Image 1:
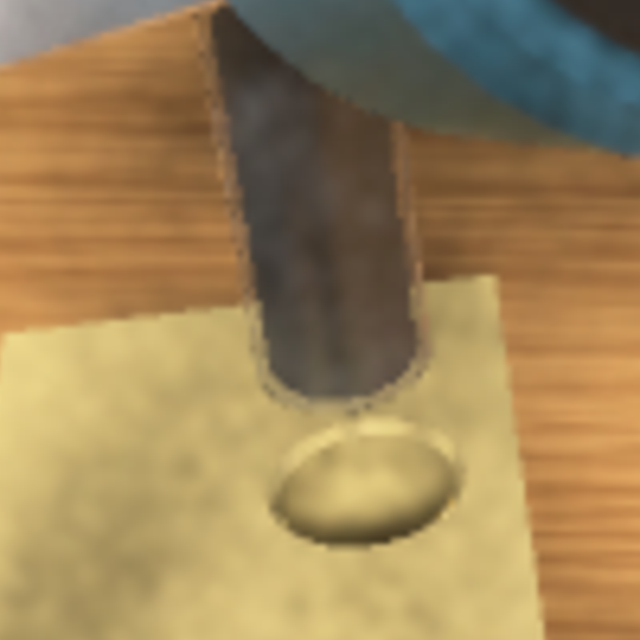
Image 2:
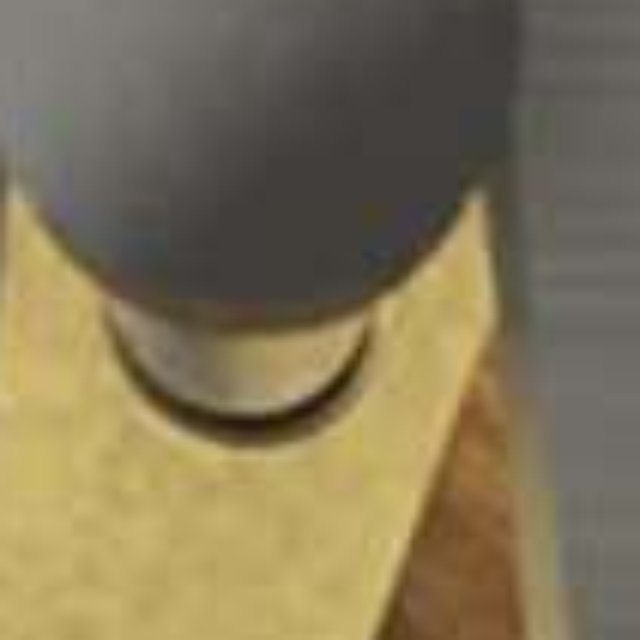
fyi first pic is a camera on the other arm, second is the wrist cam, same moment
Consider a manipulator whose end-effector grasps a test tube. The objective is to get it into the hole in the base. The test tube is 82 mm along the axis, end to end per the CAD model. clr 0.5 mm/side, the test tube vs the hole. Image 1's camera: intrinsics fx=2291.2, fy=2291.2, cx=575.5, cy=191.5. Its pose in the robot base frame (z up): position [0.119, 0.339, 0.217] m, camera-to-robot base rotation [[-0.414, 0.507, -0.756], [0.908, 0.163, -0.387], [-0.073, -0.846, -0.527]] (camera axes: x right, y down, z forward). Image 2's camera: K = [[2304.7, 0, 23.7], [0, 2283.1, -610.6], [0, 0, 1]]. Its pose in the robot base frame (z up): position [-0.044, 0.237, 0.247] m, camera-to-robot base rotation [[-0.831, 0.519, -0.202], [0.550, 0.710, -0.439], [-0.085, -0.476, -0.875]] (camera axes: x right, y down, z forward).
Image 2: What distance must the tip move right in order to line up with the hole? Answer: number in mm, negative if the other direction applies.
0.6
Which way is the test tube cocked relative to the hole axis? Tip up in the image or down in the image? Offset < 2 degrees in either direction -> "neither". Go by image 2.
neither
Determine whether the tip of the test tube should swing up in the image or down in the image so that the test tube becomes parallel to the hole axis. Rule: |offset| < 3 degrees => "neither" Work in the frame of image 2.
neither
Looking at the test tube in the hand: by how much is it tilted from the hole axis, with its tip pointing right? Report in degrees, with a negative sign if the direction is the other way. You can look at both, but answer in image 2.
0
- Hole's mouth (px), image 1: (366, 481)
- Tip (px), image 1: (344, 365)
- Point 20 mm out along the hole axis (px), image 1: (344, 344)
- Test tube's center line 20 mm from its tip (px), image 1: (322, 218)
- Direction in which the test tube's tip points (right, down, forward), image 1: [0.07, 0.85, 0.53]
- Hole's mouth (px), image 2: (246, 290)
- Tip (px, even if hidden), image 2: (238, 268)
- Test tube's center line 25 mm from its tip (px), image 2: (239, 215)
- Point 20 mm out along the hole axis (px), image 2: (246, 255)
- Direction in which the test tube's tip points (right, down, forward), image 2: [0.08, 0.48, 0.88]
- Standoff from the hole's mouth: 17.6 mm
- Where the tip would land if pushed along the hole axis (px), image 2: (239, 298)
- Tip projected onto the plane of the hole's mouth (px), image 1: (363, 485)
